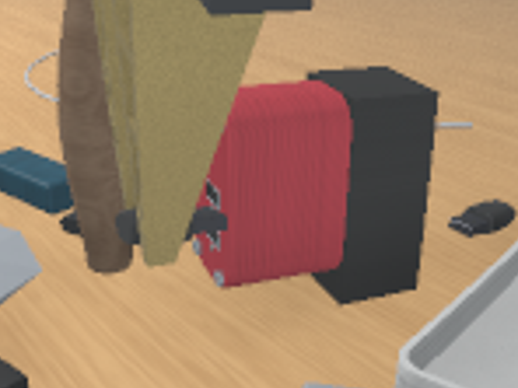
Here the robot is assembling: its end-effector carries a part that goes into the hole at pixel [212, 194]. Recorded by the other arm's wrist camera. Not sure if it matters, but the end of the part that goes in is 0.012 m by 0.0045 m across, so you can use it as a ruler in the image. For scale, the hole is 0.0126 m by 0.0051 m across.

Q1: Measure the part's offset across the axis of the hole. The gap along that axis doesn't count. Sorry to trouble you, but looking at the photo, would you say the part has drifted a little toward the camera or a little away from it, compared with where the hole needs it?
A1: toward
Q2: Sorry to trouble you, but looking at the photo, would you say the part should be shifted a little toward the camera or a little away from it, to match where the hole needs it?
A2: away
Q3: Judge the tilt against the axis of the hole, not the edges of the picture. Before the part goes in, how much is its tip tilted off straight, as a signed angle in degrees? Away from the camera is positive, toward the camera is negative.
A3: +9°
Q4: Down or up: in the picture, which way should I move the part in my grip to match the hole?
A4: up
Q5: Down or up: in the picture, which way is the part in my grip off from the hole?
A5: down
